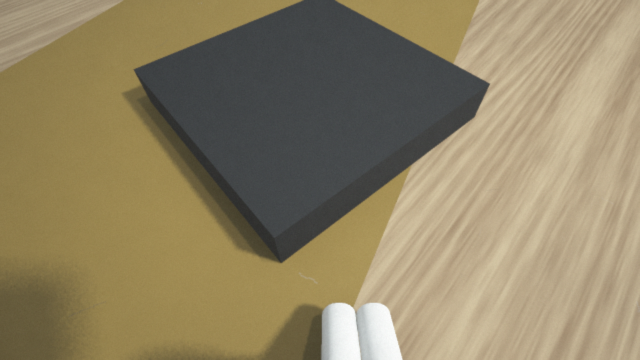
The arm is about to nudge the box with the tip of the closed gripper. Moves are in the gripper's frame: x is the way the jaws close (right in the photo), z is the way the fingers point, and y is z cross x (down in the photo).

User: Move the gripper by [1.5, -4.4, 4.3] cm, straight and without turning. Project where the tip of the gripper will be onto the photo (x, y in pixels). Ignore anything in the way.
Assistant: [383, 158]

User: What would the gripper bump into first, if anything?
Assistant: The box

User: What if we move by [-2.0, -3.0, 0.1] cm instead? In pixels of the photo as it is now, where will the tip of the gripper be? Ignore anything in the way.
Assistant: [295, 233]
